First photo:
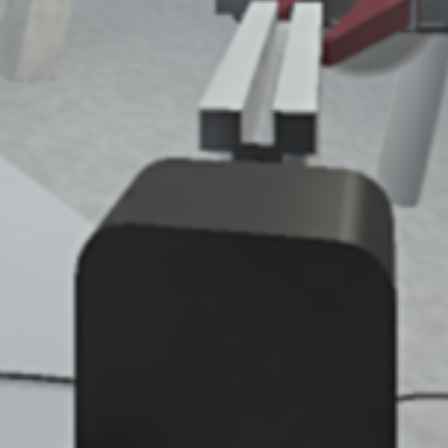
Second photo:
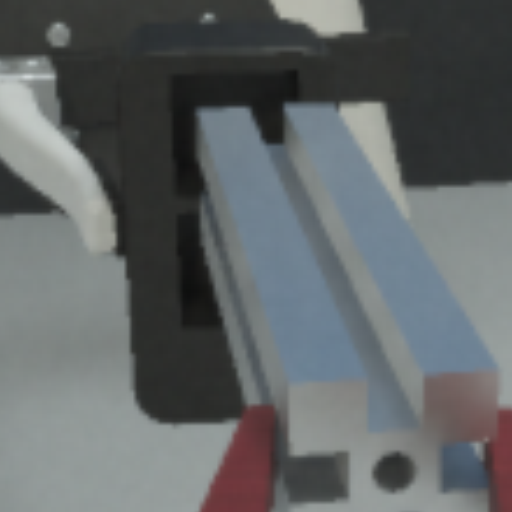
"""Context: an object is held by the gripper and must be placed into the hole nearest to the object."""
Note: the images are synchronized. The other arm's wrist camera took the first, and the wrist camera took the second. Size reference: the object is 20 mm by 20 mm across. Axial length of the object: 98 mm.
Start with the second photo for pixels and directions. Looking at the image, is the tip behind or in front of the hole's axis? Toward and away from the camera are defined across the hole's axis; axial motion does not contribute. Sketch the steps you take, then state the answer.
The second photo: tip at [266, 172], hole at [236, 135]
The first photo: tip at [257, 169], hole at [250, 265]
Let g be the gap along the axis, d the offset away from the second photo's camera, and s the offset to the right in the second photo
s ≈ 3.6 mm
In the second photo it looks 6.1 mm out along the axis: 0.28 g + 0.96 d - 0.02 s = 6.1
In the first photo it looks 14.0 mm out along the axis: 0.46 g - 0.87 d - 0.14 s = 14.0
Solving: g = 28.2 mm, d = -1.8 mm
Final answer: in front
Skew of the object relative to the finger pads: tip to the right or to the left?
left
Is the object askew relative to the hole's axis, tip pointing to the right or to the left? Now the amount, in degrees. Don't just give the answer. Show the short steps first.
Tip at [266, 172]
50 mm back along its center line: [317, 292]
If it were straight, that would be at [291, 295]
The difference has a component of 26.3 px to the right
At about 8.26 px/mm, that's 26.3 / 8.26 = 3.2 mm
Its tail end leans asin(3.2 / 50) = 4° that way, so its tip points to the left
Final answer: 4° left
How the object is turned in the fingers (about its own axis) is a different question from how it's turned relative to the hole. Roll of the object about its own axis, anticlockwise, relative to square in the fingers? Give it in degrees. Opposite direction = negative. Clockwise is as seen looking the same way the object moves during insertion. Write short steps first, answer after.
Across its tip, its midline runs from [199, 175] to [333, 169]
Square in the fingers, that would run from [199, 175] to [333, 169]
So it's rolled about 0°
Final answer: 0
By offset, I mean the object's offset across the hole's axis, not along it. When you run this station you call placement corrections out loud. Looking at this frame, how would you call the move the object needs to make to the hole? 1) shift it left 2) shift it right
1
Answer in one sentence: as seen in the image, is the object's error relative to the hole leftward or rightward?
Its error is rightward.
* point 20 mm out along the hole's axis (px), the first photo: [270, 203]
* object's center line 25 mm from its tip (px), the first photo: [268, 120]
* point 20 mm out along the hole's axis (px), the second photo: [242, 171]
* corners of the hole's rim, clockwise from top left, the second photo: [169, 74], [298, 70], [300, 193], [175, 198]
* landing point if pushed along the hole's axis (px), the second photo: [256, 121]
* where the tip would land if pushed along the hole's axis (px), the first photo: [226, 247]
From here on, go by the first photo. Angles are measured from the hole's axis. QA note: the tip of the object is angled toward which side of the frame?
Right
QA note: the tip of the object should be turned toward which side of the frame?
Left
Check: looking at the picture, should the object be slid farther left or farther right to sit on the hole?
Farther right
